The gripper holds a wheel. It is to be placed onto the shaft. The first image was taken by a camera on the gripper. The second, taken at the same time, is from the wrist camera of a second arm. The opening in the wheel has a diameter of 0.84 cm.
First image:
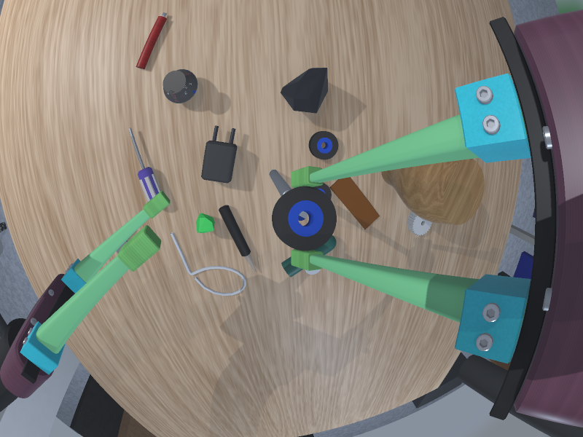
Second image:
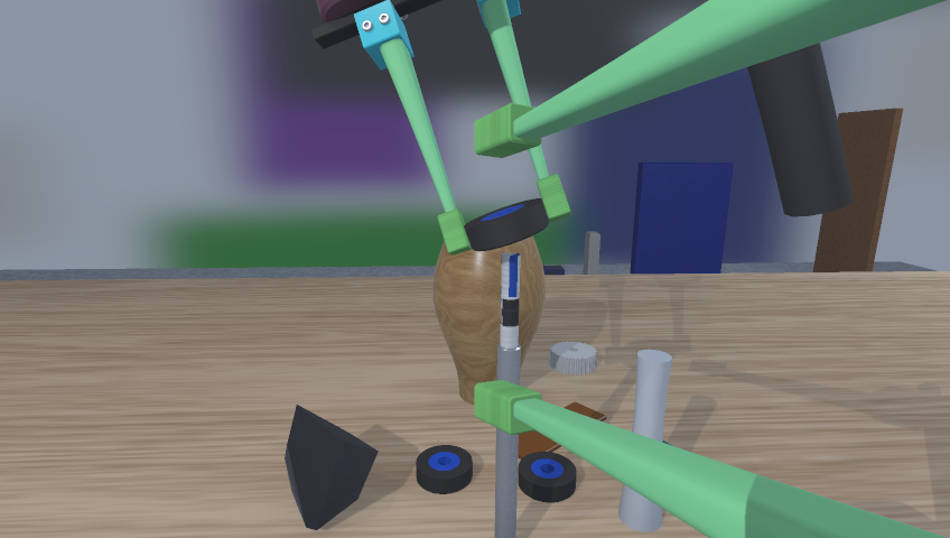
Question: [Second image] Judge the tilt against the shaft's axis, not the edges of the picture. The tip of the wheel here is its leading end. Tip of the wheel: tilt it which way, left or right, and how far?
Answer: 20° to the left

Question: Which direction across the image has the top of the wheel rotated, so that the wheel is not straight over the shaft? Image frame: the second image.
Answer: Left
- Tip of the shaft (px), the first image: (301, 214)
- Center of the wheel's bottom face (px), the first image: (301, 218)
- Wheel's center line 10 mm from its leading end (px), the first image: (305, 218)
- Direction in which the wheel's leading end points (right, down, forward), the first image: [-0.17, 0.00, 0.98]
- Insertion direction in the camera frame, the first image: [-0.18, -0.34, 0.92]
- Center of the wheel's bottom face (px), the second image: (510, 236)
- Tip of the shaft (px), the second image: (510, 254)
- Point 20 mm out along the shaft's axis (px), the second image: (511, 207)
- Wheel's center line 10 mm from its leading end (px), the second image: (502, 214)
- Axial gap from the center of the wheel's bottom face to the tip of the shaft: 7.9 mm
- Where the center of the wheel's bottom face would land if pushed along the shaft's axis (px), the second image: (510, 255)
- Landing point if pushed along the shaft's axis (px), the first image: (298, 214)

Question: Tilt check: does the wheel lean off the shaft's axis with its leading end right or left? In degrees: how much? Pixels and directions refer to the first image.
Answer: 0°
